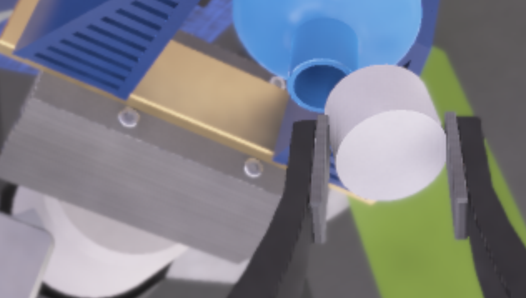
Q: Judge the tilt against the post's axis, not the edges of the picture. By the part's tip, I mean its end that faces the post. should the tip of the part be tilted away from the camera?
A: no
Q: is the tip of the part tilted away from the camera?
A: yes
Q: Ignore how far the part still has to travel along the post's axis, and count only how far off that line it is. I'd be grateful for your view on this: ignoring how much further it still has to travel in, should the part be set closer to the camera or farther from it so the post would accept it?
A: closer
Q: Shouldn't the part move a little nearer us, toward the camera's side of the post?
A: Yes
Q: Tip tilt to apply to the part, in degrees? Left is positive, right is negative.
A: -10°
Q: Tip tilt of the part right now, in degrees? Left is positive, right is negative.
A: +10°
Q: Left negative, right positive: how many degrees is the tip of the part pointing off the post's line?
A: -10°
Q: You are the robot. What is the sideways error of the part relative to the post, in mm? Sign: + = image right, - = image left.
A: +9 mm
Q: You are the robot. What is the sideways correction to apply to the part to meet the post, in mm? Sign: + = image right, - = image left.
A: -9 mm
